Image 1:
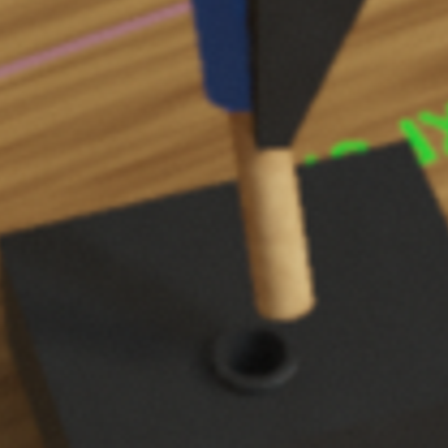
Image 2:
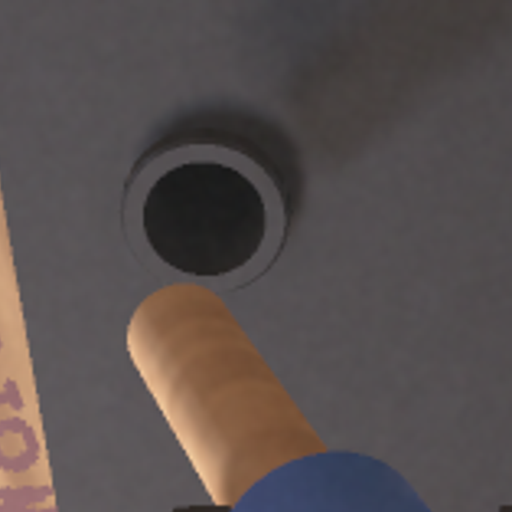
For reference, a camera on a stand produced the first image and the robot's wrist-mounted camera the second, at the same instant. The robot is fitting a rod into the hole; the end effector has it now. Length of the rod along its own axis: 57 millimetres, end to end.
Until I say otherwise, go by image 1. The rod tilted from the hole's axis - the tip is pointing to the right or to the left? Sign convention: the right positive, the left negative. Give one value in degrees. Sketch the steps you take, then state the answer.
Tip at [284, 304]
50 mm back along its center line: [241, 9]
If it were straight, that would be at [280, 69]
The difference has a component of 37.7 px to the left
At about 6.97 px/mm, that's 37.7 / 6.97 = 5.4 mm
Its tail end leans asin(5.4 / 50) = 6° that way, so its tip points to the right
Answer: 6
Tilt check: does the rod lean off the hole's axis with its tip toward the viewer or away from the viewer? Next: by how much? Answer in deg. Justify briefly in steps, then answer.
If it were straight, the rod would be seen about 42° from end-on
It's seen about 59° from end-on
Its tail end leans 59 - 42 = 17° away from the viewer, so its tip points toward the viewer
Answer: Toward, 17°
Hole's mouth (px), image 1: [254, 352]
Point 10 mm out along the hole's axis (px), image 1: [253, 310]
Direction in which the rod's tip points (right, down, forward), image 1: [0.12, 0.80, 0.59]
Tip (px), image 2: [179, 333]
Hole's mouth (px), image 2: [204, 219]
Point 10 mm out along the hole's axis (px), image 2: [196, 270]
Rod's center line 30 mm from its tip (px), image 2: [289, 504]
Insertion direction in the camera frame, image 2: [0.00, -0.43, 0.90]
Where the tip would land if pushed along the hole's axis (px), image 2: [190, 271]
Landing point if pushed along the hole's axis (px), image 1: [285, 354]
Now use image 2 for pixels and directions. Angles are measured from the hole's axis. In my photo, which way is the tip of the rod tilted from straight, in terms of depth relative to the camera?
Away from the camera
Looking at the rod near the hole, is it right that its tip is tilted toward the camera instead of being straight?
No
